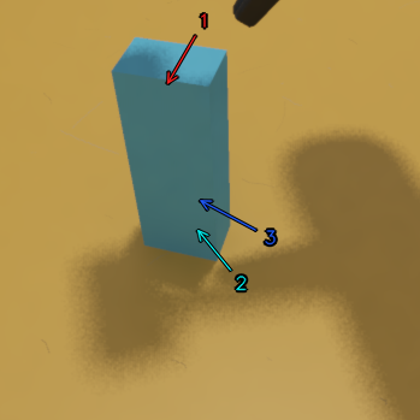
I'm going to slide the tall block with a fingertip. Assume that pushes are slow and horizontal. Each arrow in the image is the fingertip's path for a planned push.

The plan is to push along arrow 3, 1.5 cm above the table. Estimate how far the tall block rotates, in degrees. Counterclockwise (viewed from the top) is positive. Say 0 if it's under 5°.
31

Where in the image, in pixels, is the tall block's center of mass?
[180, 160]
